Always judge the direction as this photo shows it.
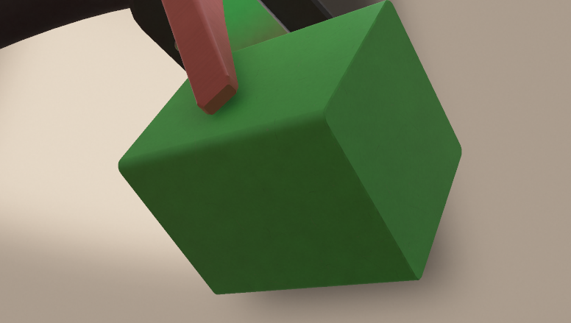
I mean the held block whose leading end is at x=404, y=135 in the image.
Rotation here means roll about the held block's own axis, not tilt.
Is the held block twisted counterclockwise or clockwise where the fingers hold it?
clockwise
